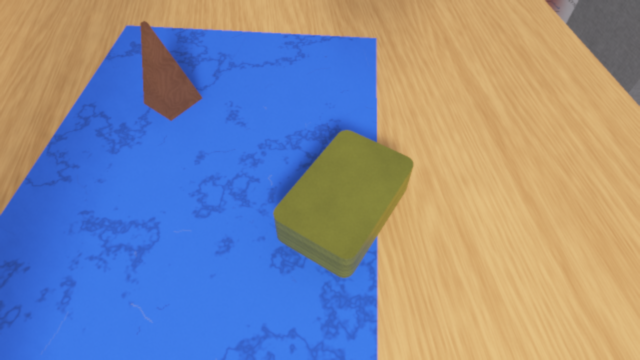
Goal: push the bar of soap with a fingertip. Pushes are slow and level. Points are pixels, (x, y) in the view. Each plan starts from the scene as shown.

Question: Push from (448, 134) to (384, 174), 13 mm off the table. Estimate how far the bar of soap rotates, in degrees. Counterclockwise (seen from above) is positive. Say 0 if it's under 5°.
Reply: 0

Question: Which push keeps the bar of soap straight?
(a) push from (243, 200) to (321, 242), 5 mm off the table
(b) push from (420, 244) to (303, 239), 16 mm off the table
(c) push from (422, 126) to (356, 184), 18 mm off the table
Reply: (c)

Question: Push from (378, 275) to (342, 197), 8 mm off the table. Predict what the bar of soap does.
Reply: It slides, and turns clockwise by about 20° (seen from above).

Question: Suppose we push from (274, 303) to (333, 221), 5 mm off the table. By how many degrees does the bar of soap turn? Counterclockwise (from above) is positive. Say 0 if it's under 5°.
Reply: 0

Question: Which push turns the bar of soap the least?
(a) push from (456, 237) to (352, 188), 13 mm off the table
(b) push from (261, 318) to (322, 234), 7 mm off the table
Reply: (b)
